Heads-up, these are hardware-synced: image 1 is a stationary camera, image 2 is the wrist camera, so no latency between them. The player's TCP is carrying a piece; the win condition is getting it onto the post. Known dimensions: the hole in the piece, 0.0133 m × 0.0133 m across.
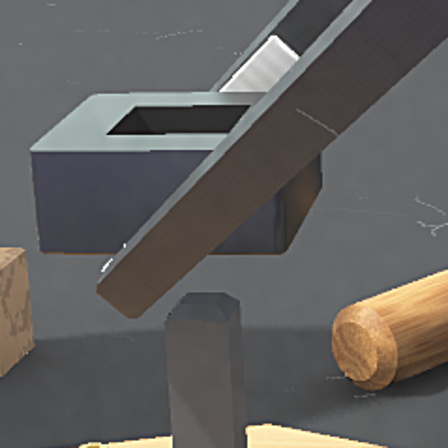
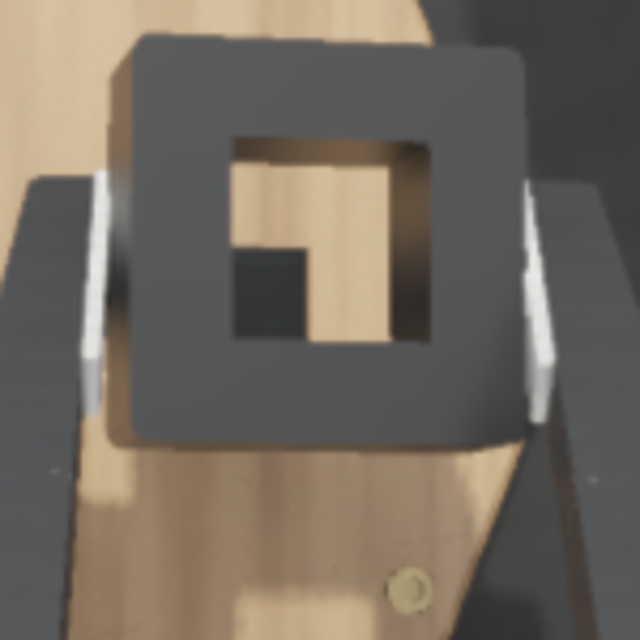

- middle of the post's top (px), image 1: (201, 297)
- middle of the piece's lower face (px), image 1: (186, 219)
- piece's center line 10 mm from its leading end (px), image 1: (180, 130)
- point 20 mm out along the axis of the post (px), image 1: (191, 120)
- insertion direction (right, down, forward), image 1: [0.06, 0.94, 0.35]
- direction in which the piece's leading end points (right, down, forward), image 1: [0.06, 0.93, 0.36]
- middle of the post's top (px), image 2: (267, 292)
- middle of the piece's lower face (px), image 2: (295, 260)
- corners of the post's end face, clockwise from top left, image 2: (238, 263), (294, 264), (294, 321), (238, 320)
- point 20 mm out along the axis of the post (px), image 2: (333, 257)
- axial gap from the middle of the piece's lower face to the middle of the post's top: 9.0 mm
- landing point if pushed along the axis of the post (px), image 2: (267, 276)
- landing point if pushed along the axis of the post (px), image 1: (191, 297)

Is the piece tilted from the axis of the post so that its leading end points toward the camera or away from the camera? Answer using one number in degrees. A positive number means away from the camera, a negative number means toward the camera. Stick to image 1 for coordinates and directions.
1

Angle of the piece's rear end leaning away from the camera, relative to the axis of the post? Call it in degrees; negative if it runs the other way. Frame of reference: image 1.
-1

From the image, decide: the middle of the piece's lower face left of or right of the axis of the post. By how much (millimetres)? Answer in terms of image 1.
left, 1.2 mm

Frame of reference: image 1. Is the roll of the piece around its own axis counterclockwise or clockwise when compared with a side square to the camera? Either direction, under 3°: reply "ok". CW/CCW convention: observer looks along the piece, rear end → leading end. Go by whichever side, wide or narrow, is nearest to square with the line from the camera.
clockwise

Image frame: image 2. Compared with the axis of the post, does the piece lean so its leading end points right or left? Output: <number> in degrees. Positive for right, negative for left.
1
